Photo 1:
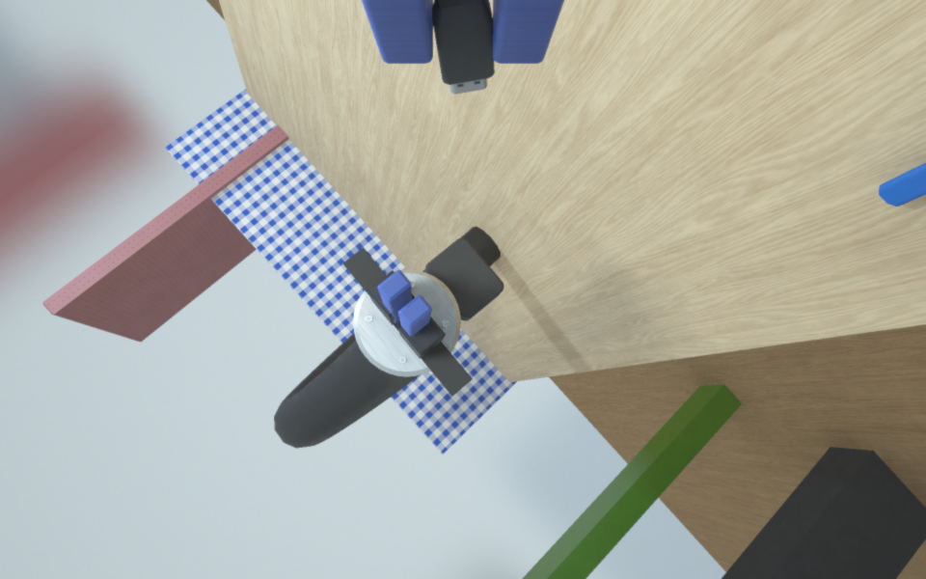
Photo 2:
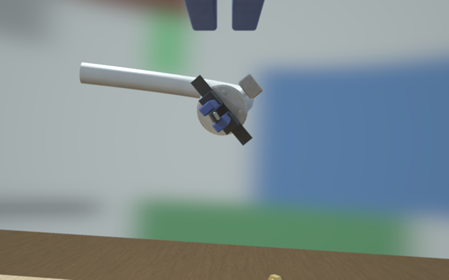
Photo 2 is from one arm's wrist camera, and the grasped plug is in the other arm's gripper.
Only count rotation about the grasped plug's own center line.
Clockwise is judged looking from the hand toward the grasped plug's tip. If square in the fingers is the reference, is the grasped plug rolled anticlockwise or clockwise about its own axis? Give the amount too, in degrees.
anticlockwise, 9 degrees
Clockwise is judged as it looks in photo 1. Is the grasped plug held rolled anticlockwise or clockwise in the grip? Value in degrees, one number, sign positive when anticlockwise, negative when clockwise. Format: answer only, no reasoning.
9
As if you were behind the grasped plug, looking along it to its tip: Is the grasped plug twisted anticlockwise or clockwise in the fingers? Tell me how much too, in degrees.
anticlockwise, 9 degrees
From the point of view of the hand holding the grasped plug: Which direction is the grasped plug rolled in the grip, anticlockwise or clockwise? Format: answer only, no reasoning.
anticlockwise
